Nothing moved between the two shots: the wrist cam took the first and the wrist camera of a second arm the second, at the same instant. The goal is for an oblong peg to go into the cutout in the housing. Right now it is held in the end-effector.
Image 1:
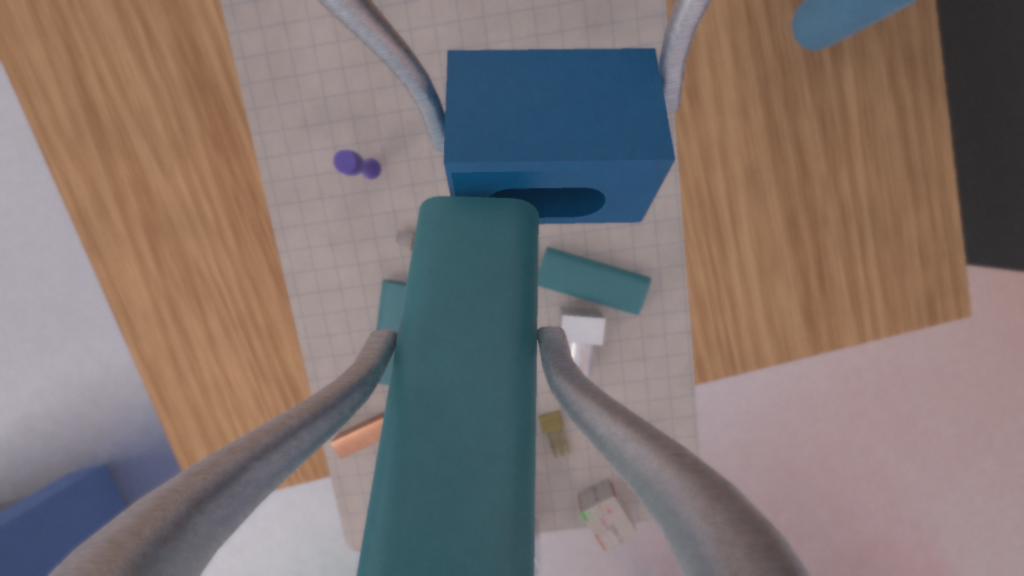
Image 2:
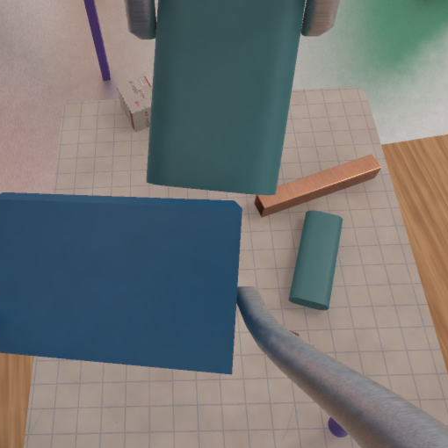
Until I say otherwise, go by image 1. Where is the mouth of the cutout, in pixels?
x=545, y=203
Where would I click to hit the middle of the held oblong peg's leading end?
x=479, y=215
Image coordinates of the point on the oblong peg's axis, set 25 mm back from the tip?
x=472, y=284
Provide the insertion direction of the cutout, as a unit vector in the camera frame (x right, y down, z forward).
[-0.02, -0.93, 0.36]
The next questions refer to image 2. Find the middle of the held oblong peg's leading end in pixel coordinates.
x=209, y=187
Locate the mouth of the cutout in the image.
x=138, y=198
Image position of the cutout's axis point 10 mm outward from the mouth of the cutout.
x=139, y=164
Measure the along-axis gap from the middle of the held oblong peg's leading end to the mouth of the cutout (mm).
3.9
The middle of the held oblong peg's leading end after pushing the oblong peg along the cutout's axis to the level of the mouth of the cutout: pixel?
x=209, y=200
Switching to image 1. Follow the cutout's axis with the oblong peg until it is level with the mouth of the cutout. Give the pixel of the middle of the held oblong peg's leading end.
x=479, y=204
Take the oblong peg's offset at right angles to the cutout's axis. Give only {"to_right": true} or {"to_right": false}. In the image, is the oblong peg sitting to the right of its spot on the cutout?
{"to_right": false}
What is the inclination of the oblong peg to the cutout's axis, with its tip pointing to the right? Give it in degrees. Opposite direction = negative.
3
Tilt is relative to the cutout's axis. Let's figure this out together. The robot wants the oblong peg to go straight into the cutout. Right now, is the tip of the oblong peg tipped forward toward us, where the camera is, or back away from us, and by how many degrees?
Back away from us, 8 degrees.
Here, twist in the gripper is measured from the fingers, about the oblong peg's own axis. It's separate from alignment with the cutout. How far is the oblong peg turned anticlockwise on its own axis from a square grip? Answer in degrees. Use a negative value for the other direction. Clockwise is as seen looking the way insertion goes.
0
